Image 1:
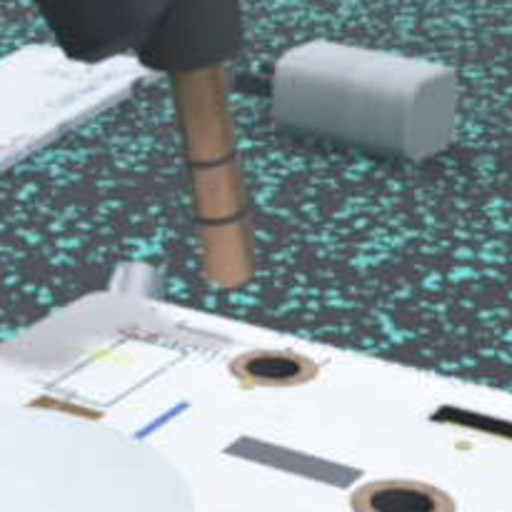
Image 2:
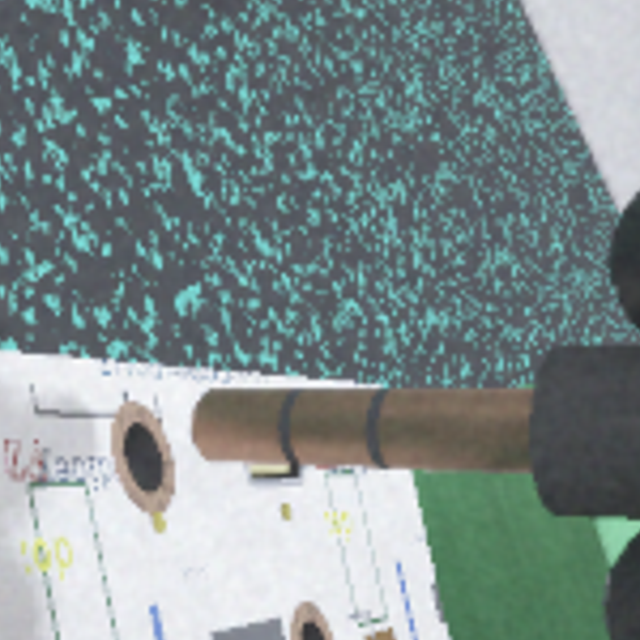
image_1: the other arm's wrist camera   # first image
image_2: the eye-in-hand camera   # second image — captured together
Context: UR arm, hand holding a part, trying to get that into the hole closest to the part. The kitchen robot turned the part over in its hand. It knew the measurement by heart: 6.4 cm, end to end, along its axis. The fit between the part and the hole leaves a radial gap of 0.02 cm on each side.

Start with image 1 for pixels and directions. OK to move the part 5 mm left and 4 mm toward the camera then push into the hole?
Not yet. That move goes the wrong way. Tilt the part's tail end 10° right and 11° away from the camera, pivoting on its tip. Shift the part 5 mm right and 4 mm toward the camera. Then guide it straight in.
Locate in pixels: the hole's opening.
(273, 367)
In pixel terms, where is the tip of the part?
(232, 276)
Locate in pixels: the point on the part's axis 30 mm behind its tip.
(191, 46)
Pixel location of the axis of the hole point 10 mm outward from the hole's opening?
(276, 290)
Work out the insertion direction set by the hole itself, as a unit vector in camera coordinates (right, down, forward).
[-0.01, 0.90, 0.43]
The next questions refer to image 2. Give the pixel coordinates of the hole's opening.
(143, 458)
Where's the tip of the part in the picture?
(203, 425)
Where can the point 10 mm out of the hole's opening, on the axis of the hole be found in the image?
(237, 433)
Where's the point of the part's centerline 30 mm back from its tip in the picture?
(559, 431)
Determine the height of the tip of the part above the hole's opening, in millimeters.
10 mm
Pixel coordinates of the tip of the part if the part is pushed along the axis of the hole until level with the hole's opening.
(106, 451)
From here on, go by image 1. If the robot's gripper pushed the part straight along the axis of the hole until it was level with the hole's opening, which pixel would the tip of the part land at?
(230, 353)
